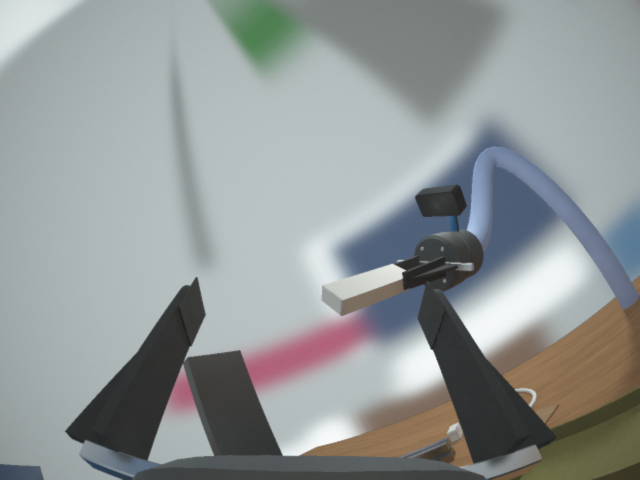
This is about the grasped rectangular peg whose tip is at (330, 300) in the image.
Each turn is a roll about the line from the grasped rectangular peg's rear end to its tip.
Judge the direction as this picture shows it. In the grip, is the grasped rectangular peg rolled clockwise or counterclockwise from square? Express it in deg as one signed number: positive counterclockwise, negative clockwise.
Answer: -19
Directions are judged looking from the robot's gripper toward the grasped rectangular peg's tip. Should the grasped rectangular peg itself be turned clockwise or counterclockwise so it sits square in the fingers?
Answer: Clockwise
